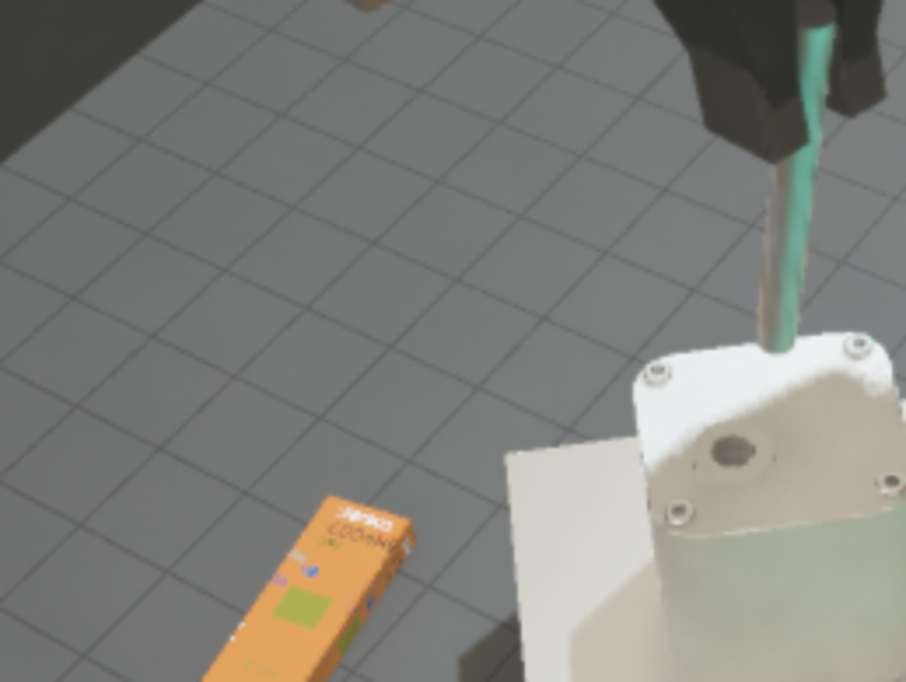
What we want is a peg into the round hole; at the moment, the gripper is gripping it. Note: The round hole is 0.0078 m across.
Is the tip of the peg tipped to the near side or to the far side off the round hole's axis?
Far side
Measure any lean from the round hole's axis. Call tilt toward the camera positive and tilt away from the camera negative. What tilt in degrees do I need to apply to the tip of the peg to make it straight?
+8°
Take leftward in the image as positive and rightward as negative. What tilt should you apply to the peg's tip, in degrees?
-5°
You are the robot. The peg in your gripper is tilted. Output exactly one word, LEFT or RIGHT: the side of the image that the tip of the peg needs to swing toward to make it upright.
RIGHT
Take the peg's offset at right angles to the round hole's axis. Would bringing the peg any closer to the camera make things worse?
Yes
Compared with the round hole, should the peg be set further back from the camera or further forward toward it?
Further back
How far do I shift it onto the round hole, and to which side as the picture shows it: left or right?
8.9 mm to the left
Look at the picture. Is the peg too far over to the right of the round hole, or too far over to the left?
right
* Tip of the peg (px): (775, 338)
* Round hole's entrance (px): (732, 450)
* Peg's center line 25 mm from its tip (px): (786, 245)
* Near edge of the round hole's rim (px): (733, 466)
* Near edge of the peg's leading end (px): (776, 355)
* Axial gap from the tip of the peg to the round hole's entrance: 39.4 mm
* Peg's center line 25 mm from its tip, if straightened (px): (769, 229)
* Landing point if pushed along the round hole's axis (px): (783, 488)
